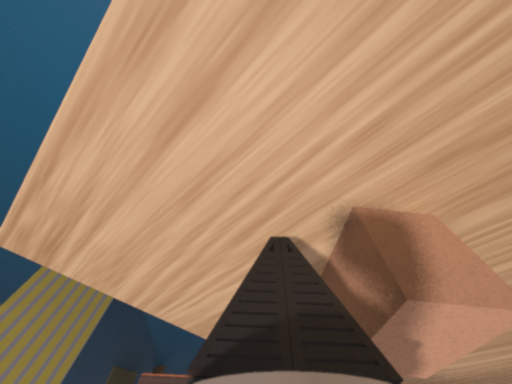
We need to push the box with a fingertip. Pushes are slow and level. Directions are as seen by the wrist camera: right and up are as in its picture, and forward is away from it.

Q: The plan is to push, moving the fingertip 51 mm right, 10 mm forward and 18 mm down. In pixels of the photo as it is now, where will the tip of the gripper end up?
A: (363, 267)

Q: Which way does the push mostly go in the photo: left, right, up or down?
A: right

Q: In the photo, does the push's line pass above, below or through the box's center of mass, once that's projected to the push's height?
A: Through it

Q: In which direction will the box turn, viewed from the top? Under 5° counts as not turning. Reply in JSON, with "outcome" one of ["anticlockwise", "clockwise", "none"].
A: {"outcome": "none"}
